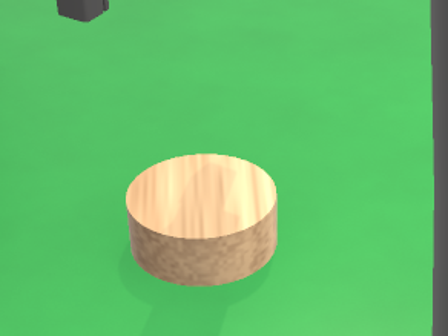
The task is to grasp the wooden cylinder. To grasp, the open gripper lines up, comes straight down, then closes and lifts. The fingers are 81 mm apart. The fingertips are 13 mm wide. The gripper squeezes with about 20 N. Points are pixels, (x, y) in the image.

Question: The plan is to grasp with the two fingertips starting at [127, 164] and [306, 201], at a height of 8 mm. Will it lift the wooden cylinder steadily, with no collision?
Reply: No.
